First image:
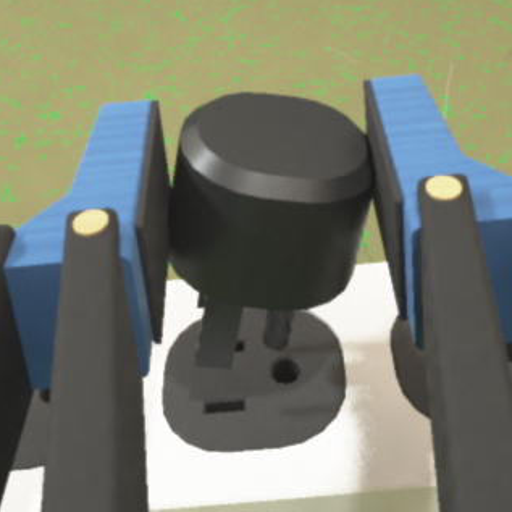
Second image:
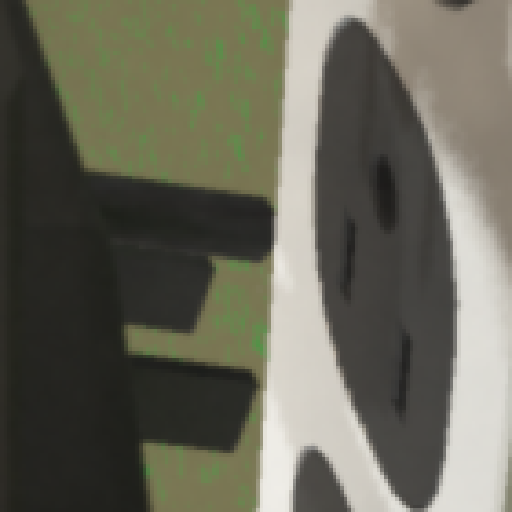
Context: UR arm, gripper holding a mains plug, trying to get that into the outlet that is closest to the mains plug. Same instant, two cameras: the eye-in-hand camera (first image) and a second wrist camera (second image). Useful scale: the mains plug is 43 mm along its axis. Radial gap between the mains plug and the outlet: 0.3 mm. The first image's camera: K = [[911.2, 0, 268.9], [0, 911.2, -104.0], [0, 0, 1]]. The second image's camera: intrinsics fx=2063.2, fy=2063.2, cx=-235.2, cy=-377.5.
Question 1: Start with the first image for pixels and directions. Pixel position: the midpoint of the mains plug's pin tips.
[242, 338]
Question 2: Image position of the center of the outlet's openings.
[253, 372]
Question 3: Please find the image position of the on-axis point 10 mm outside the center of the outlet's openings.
[248, 330]
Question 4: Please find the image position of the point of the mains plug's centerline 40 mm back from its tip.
[279, 148]
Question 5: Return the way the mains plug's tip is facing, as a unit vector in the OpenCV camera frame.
[-0.16, 0.93, 0.34]
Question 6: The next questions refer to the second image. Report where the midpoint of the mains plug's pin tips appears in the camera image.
[244, 296]
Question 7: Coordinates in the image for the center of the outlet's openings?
[377, 256]
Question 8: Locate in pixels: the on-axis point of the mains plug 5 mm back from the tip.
[179, 286]
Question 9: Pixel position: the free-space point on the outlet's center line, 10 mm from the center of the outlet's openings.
[244, 264]
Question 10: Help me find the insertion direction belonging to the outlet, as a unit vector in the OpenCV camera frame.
[1.00, -0.05, 0.03]
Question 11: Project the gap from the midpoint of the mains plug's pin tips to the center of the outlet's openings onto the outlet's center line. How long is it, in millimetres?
11 mm
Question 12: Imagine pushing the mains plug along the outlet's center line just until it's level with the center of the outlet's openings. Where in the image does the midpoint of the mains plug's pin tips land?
[385, 287]
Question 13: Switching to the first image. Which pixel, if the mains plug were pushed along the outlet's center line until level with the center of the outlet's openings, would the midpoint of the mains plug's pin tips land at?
[247, 382]
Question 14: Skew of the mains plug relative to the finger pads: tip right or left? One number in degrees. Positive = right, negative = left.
-14.0
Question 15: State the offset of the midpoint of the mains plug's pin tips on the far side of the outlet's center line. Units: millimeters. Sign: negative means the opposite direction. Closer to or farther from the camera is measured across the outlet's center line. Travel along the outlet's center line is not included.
-2
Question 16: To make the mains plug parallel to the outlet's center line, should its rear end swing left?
yes
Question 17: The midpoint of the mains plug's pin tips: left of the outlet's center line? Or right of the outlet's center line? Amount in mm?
left, 1 mm
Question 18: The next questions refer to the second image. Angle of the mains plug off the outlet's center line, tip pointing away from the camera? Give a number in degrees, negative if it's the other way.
+8.7
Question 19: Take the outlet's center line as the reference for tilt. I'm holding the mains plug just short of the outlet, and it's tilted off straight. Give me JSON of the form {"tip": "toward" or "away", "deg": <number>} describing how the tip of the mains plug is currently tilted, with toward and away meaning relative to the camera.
{"tip": "away", "deg": 8.7}
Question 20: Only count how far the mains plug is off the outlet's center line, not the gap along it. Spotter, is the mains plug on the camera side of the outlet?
Yes
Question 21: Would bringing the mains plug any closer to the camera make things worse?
Yes
